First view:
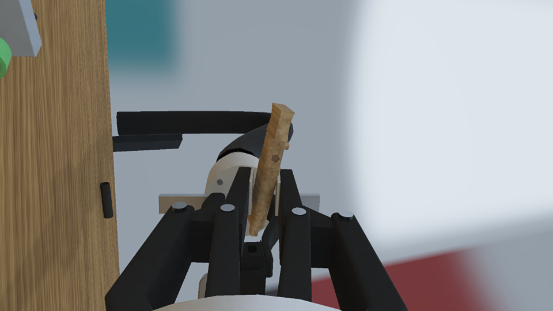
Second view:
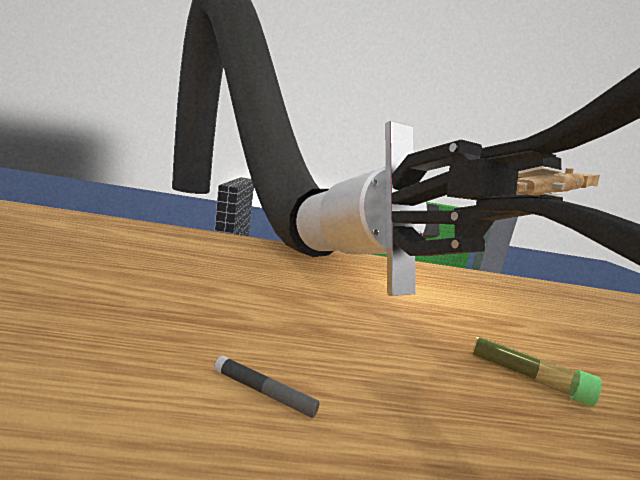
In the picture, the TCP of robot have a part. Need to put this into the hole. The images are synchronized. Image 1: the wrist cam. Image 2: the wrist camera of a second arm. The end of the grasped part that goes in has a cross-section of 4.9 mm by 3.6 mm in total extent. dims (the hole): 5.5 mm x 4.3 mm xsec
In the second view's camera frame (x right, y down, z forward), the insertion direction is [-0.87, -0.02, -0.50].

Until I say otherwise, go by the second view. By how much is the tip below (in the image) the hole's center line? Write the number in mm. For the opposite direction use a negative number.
0
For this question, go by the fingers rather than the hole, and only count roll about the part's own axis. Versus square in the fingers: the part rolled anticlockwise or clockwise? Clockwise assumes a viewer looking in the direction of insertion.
Anticlockwise
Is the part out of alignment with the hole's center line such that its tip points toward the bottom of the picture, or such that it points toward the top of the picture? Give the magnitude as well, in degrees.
Down, 9°
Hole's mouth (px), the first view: (252, 248)
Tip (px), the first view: (253, 233)
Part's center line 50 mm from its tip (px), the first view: (277, 131)
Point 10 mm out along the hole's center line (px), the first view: (253, 230)
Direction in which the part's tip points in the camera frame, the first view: [-0.22, 0.92, 0.32]
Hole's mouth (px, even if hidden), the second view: (503, 185)
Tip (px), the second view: (513, 187)
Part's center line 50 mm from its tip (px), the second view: (573, 180)
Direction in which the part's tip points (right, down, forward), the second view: [-0.86, 0.14, -0.49]
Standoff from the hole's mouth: 9 mm
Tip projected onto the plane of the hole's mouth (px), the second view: (500, 185)
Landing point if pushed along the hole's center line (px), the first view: (252, 250)
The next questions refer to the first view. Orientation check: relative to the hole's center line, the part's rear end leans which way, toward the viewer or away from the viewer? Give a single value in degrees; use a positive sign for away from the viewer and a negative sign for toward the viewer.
1
